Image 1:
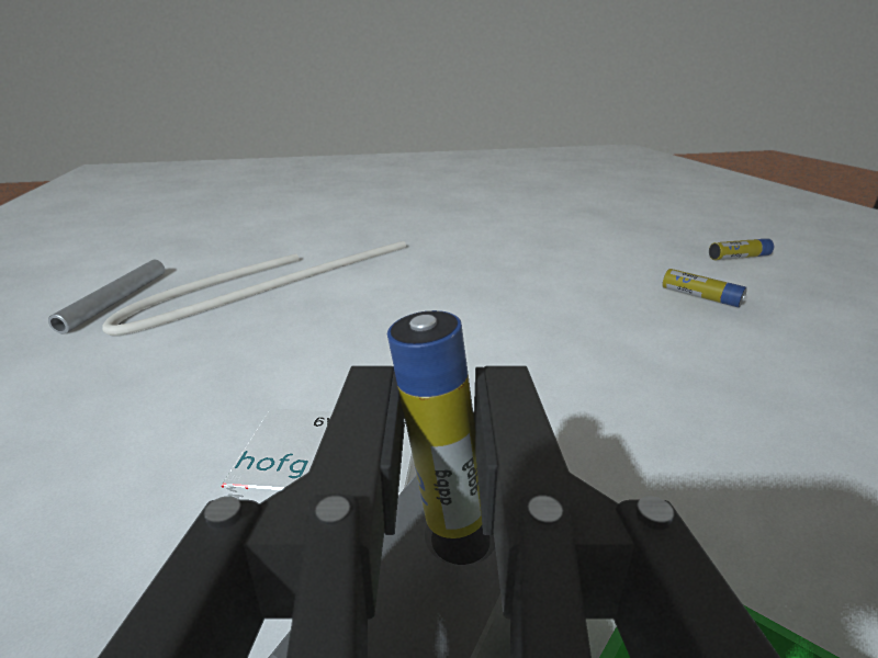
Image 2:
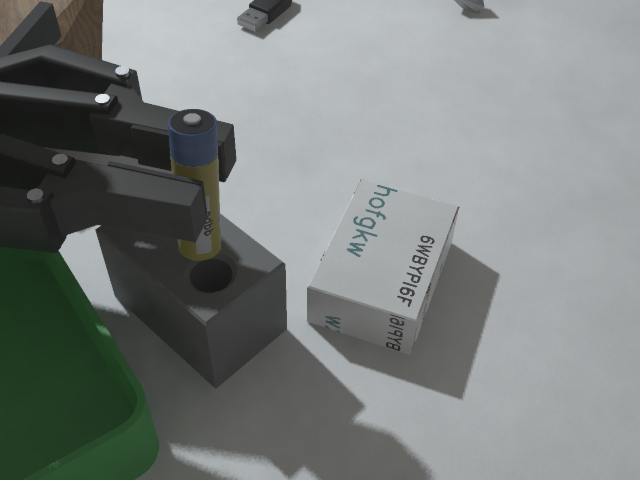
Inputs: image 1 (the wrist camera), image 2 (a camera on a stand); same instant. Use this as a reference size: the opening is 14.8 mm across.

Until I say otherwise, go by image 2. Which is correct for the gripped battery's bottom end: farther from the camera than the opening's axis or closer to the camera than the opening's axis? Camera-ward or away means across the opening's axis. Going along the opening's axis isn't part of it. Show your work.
Image 2: tip at (199, 246), opening at (210, 272)
Image 1: tip at (456, 514), opening at (460, 534)
Let g be the gap along the axis, d the offset away from image 2's camera, and s the offset to the right in image 2
s ≈ -2.4 mm
In image 2 it looks 9.0 mm out along the axis: 0.62 g + 0.78 d + 0.01 s = 9.0
In image 1 it looks 4.4 mm out along the axis: 0.65 g - 0.39 d + 0.65 s = 4.4
Solving: g = 10.9 mm, d = 2.9 mm
Answer: Farther
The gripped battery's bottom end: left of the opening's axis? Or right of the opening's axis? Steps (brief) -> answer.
Tip at (199, 246), opening at (210, 272)
Gap along the axis ≈ 10.9 mm
Pushed straight in, it lands at (202, 267)
Its miss has a component of 7.1 px left
Scale that way ≈ 2.94 px/mm
Offset = 7.1 / 2.94 = 2.4 mm
Answer: Left
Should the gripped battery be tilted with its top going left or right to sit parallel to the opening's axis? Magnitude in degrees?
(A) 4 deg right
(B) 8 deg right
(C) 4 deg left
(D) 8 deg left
C
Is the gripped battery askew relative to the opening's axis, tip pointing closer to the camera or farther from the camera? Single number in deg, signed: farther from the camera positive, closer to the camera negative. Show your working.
If it were straight, the gripped battery would be seen about 41° from end-on
It's seen about 48° from end-on
Its top leans 48 - 41 = 7° farther from the camera, so its tip points closer to the camera
Answer: -7
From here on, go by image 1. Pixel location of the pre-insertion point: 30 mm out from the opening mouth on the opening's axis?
(463, 440)
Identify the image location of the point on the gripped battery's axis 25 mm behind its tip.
(441, 430)
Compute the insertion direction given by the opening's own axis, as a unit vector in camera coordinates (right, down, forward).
[0.00, 0.88, 0.47]
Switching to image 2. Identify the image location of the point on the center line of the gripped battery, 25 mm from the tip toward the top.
(196, 188)
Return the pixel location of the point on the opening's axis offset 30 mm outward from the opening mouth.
(202, 213)
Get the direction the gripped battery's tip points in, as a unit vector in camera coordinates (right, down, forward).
[-0.06, 0.74, 0.67]
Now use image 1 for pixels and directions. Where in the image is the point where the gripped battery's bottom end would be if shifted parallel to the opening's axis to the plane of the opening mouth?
(455, 546)
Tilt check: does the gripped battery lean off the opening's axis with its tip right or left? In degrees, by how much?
8 deg right
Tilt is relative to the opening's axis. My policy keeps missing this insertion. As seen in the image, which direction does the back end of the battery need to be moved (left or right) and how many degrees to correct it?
Right, 8 degrees
